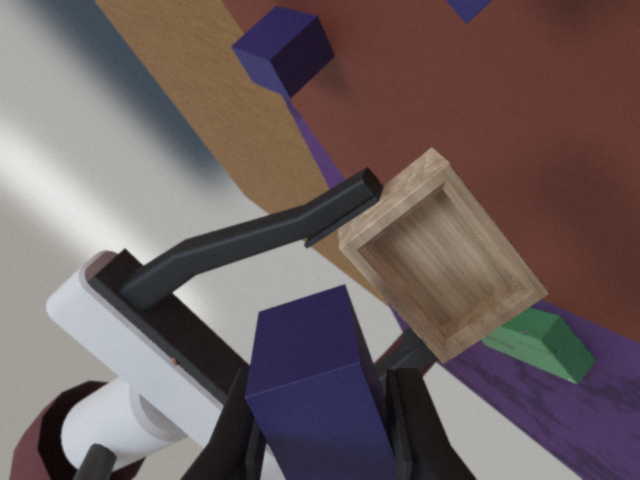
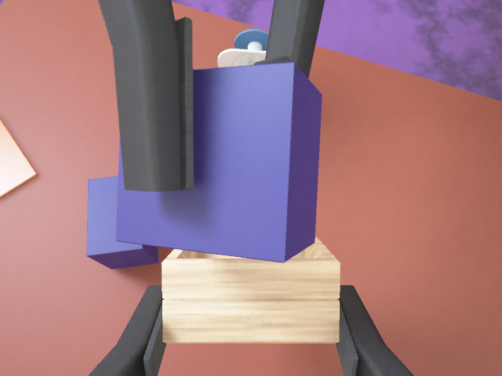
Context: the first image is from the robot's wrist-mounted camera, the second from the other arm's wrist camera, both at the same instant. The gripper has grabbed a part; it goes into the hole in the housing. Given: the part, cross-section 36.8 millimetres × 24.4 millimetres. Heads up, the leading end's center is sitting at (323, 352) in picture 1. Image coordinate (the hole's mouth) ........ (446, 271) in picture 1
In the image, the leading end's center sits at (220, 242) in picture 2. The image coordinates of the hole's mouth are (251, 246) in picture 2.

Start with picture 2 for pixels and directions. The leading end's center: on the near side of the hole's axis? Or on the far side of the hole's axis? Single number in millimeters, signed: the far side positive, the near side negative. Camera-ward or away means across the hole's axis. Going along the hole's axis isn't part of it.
-39.4

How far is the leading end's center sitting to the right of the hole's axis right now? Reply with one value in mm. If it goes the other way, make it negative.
-8.0

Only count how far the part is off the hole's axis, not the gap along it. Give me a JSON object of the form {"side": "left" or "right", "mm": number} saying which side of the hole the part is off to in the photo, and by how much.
{"side": "left", "mm": 8.0}

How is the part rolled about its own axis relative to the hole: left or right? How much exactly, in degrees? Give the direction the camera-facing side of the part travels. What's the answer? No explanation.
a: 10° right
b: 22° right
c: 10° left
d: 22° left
d

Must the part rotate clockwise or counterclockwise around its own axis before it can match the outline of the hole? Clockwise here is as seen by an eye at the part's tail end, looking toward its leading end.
counterclockwise

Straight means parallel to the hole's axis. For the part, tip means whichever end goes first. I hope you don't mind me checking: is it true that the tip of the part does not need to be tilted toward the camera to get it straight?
Yes

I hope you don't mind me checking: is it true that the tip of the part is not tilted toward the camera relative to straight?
No

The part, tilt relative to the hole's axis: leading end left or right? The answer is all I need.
left

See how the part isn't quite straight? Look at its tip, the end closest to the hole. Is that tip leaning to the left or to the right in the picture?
Left

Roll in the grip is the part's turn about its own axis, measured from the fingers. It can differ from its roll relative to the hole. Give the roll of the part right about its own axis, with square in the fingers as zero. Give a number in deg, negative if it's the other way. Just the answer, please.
18

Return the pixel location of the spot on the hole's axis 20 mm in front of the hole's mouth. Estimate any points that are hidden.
(251, 186)

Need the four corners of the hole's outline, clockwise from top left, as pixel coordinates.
(197, 239), (304, 239), (317, 256), (184, 256)

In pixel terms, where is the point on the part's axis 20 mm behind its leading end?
(224, 152)

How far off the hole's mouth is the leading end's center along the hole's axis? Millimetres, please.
9.6 mm

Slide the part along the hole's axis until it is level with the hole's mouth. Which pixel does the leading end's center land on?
(220, 285)

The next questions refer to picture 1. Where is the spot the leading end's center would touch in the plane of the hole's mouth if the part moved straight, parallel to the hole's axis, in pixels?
(323, 334)
